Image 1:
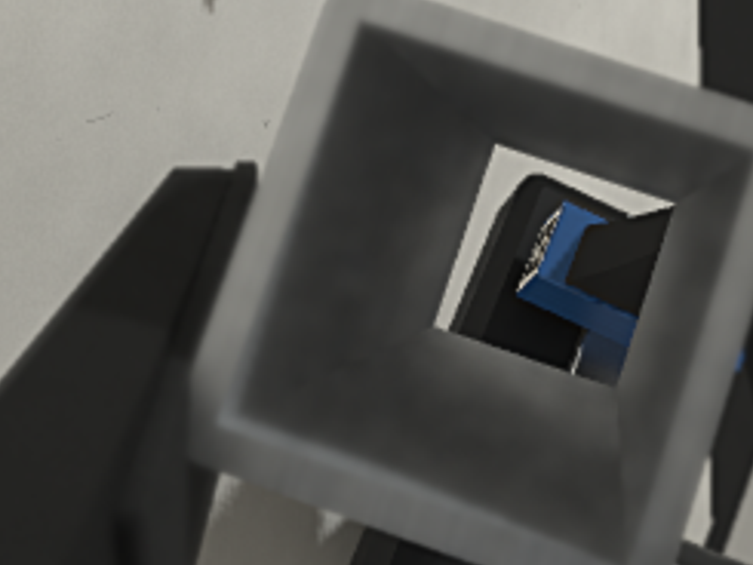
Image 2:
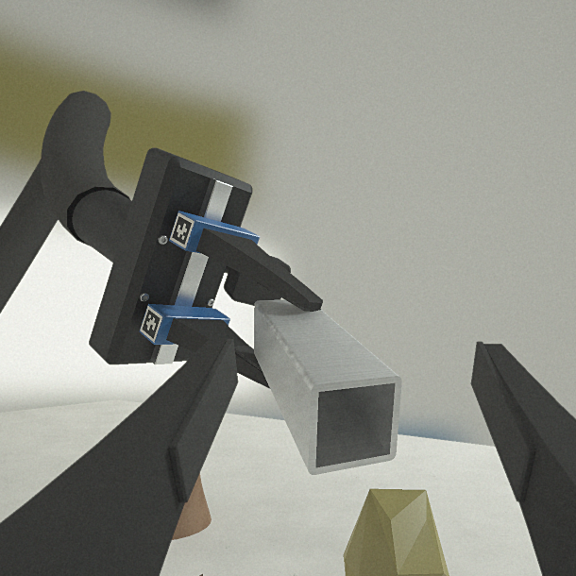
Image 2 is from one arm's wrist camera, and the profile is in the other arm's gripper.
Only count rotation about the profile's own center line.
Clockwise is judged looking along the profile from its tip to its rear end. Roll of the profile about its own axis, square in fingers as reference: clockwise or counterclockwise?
counterclockwise

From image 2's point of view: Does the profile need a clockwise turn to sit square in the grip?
yes

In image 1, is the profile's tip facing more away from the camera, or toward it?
away

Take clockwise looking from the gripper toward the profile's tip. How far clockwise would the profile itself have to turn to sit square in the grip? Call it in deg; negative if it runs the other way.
-18

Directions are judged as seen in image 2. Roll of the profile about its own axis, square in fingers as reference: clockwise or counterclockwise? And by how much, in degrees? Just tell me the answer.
18° counterclockwise
